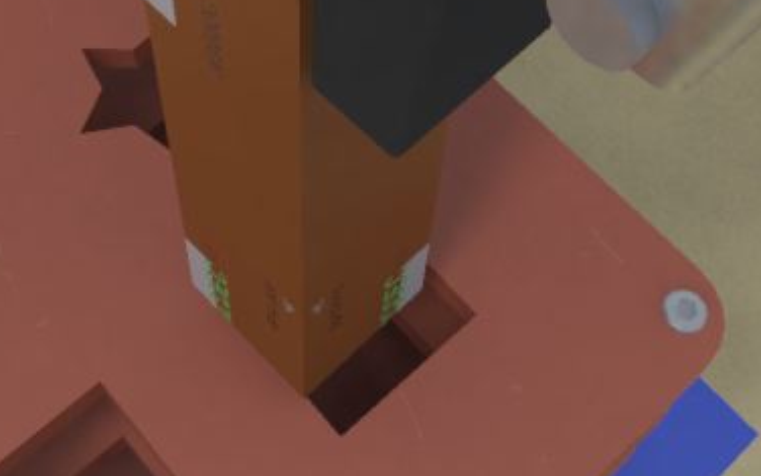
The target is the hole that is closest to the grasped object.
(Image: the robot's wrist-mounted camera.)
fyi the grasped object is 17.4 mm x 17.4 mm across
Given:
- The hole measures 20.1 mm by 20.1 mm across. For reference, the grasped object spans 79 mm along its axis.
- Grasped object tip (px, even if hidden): (307, 289)
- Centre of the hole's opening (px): (348, 305)
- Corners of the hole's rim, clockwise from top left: (220, 296), (355, 187), (477, 314), (340, 437)
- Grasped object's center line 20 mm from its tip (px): (306, 203)
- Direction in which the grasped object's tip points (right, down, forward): [-0.01, 0.60, 0.80]
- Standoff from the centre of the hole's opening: 3.2 mm
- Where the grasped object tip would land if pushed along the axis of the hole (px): (307, 300)
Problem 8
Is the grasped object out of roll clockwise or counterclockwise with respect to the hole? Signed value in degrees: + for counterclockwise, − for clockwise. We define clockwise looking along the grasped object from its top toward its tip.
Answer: +2.5
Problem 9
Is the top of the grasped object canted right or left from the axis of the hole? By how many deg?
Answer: 0.7° left
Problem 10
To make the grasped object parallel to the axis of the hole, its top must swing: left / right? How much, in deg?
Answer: 0.7° right
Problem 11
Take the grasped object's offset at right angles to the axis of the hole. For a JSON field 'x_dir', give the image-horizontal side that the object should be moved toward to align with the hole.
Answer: right
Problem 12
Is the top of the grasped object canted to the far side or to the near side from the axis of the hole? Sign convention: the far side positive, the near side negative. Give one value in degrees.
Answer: +3.4
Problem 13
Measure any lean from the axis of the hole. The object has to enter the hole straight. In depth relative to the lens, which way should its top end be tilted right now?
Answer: Toward the lens
